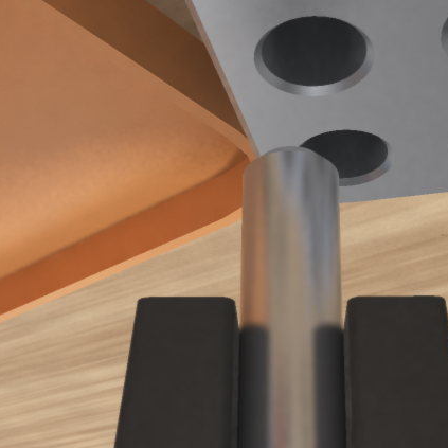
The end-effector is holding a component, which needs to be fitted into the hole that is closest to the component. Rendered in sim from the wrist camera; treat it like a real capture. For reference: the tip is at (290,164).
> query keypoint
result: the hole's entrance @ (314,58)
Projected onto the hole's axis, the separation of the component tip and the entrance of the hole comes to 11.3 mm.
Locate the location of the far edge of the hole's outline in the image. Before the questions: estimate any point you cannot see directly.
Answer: (313,91)

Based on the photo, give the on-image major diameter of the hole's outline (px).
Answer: 106

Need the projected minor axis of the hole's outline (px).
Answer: 70

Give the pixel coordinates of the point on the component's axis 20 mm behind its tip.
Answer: (291,325)

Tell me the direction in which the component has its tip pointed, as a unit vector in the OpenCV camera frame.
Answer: [0.00, -0.92, 0.39]

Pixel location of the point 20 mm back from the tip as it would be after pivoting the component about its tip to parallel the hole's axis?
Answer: (290,325)

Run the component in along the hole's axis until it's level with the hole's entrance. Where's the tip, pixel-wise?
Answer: (290,84)

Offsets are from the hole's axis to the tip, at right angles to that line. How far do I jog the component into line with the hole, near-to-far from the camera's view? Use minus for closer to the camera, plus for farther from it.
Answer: -5 mm

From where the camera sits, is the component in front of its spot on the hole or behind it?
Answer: behind
